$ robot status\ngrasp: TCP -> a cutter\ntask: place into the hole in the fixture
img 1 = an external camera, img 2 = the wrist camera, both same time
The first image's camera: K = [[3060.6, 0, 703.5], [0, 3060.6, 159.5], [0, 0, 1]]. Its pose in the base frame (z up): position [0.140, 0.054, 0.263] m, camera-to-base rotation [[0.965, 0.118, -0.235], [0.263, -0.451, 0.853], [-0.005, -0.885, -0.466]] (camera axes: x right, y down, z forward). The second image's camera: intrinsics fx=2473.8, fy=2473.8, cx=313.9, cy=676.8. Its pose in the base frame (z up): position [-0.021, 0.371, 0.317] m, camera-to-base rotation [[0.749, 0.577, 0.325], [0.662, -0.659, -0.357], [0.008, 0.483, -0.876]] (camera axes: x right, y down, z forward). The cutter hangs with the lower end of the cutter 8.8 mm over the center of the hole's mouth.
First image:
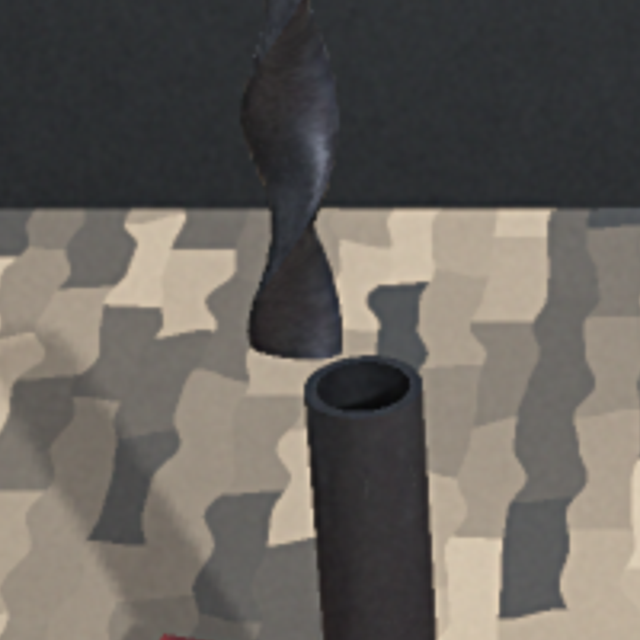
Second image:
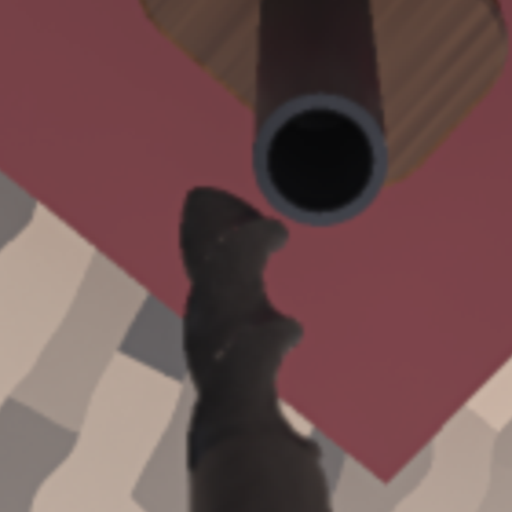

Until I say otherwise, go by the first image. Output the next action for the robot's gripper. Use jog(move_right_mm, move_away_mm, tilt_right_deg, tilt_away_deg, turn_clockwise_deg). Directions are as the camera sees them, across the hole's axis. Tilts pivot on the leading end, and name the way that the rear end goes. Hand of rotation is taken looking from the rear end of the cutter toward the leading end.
jog(7.0, 5.4, -3, -1, 0)
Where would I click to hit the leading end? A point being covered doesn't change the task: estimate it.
(295, 348)
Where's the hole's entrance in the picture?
(363, 386)
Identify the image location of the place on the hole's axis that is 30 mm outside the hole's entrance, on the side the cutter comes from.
(347, 144)
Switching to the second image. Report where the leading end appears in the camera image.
(232, 220)
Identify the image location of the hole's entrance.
(320, 161)
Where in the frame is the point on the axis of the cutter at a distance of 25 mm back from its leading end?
(241, 313)
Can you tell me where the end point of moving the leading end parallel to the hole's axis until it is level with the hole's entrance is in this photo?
(234, 191)
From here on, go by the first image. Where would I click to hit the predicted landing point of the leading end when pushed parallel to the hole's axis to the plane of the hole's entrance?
(300, 417)
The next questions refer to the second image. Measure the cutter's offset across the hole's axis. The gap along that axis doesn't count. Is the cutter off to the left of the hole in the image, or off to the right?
It's off to the left.
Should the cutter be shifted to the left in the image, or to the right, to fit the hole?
It should be shifted to the right.
